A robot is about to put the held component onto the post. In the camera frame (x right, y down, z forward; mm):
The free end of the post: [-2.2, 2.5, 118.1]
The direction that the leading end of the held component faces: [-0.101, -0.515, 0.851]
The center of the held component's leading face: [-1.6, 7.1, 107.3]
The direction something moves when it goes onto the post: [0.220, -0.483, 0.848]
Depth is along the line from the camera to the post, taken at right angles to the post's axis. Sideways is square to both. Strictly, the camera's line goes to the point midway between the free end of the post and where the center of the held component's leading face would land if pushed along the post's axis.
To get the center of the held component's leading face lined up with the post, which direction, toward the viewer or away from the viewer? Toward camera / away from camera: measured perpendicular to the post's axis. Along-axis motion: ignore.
away

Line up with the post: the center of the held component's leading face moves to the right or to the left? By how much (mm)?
left, 2.4 mm

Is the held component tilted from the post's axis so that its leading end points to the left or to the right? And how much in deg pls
left, 18 degrees
